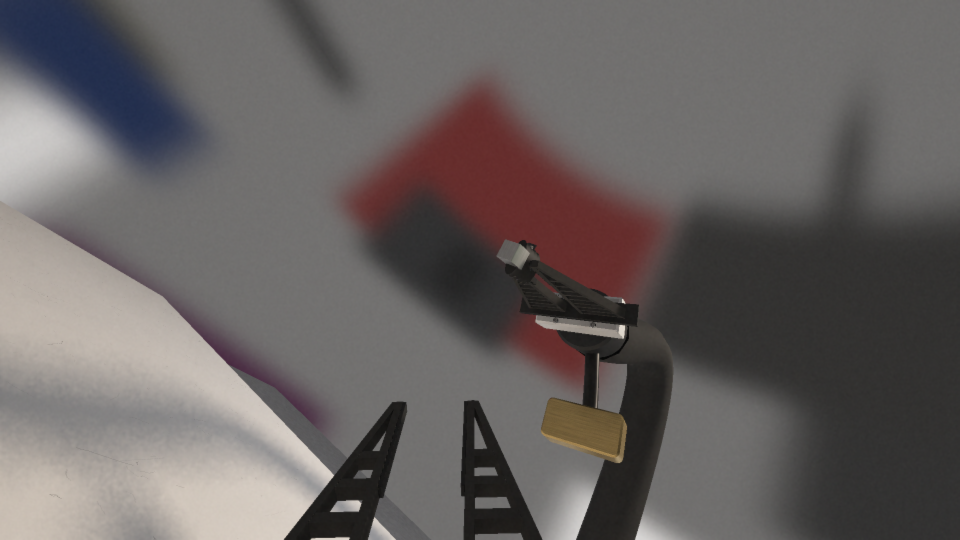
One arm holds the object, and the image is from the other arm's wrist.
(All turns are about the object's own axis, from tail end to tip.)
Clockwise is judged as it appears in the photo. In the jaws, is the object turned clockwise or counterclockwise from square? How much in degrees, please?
17° clockwise
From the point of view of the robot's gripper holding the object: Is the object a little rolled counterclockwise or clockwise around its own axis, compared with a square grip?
Counterclockwise
